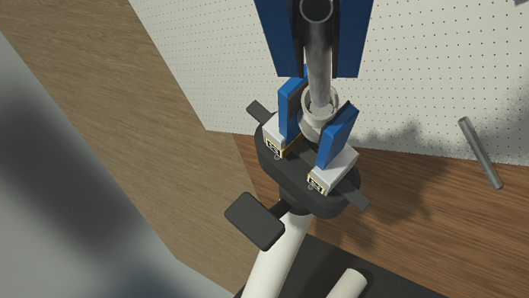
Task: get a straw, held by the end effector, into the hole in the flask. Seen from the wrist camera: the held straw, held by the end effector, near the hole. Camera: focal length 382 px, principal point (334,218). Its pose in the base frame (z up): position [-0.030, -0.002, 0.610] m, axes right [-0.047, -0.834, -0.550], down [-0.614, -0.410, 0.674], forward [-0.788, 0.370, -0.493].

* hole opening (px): (320,100)
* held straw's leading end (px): (320,98)
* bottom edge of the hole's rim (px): (320,116)
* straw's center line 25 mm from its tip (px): (319,76)
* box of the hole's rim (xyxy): [304, 84, 335, 116]
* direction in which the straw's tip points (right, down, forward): [-0.02, 0.03, 1.00]
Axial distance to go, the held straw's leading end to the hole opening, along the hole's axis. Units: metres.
Can't tell exactly when looking along the axis: about 0.0000 to 0.0190 m. A side view would settle it.
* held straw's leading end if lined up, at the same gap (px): (320,96)
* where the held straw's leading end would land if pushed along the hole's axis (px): (320,101)
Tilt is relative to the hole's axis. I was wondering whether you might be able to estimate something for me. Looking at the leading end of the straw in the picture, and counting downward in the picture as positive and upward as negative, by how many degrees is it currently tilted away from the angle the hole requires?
+8°
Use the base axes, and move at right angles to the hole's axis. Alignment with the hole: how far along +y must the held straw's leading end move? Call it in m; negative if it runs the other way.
0.0003
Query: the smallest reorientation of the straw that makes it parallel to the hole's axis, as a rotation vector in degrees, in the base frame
[0, -6, -5]
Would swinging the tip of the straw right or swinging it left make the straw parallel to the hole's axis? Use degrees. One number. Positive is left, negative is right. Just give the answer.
1
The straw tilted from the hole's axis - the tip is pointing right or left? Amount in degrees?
1° right
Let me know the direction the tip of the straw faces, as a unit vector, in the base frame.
[-0.80, 0.38, -0.46]
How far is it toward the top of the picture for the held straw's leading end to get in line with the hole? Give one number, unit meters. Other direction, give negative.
0.0006
